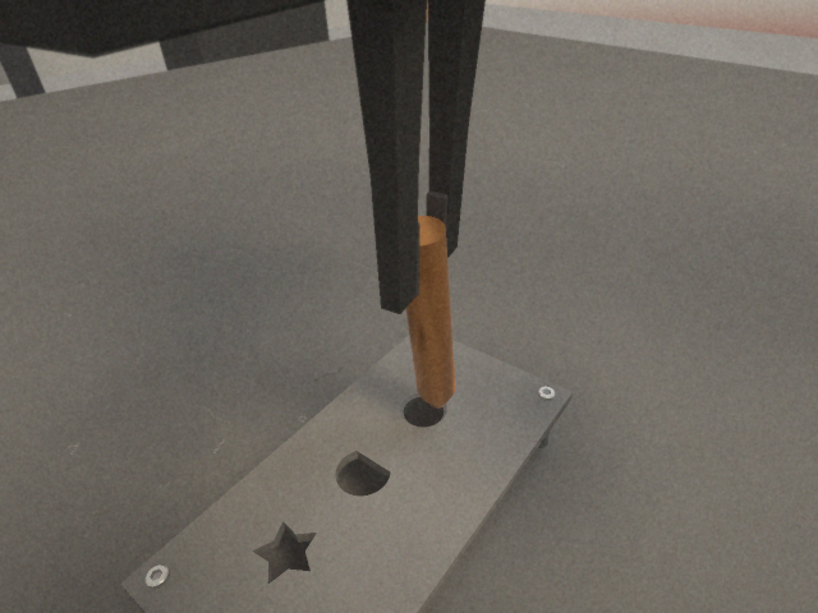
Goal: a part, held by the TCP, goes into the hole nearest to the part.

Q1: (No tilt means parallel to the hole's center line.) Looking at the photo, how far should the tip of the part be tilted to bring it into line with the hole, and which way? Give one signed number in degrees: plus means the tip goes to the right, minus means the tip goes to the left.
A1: -3°
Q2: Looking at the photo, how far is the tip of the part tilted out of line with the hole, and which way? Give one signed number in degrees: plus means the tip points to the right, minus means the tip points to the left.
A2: 3°
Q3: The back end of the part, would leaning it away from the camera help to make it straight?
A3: Yes
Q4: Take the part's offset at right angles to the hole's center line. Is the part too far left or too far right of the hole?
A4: right
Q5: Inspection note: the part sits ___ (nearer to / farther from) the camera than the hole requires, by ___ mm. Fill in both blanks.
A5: Nearer to, 4.0 mm
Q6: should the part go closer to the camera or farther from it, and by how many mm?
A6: farther from the camera, 4.0 mm
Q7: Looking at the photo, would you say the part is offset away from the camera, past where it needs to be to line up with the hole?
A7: No
